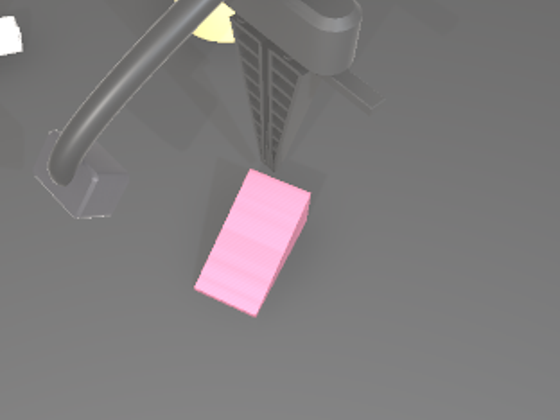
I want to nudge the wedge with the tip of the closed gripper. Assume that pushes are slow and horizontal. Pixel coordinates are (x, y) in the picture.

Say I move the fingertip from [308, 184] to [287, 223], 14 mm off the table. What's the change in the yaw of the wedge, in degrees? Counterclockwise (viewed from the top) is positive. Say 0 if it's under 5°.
-23
